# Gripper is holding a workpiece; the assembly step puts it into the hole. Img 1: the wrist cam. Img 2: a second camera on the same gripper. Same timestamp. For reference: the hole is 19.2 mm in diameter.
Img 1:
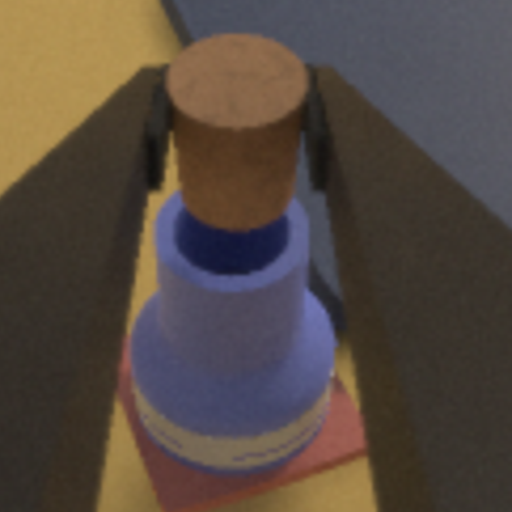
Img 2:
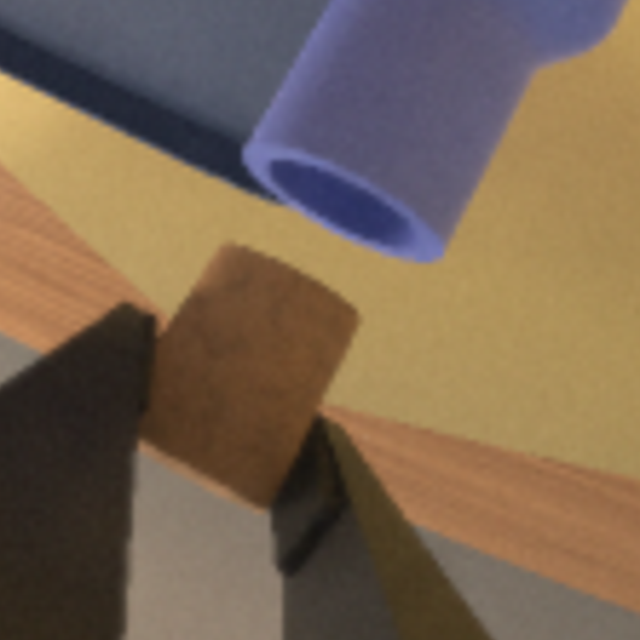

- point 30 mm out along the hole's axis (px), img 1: [231, 102]
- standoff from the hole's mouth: 11 mm
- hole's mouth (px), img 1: [231, 230]
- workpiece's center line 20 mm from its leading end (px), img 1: [236, 97]

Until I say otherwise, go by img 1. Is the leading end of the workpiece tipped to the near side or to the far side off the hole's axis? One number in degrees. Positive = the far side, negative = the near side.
0
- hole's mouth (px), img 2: [342, 205]
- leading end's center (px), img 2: [289, 284]
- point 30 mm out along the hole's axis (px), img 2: [211, 436]
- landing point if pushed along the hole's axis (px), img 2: [336, 201]
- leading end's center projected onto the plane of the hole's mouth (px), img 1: [236, 231]
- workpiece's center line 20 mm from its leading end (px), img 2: [200, 440]
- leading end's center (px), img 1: [236, 187]
